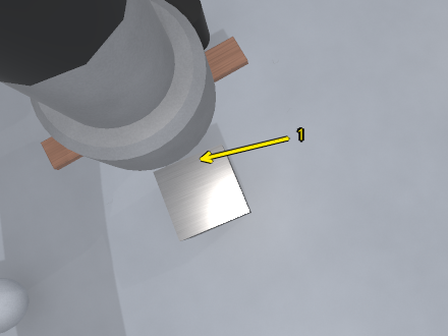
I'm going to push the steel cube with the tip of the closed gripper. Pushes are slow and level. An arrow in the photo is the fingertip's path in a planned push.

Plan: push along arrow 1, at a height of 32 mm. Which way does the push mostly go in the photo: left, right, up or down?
left

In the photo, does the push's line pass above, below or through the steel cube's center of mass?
Above it

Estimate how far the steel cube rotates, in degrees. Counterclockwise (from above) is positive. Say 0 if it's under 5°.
33
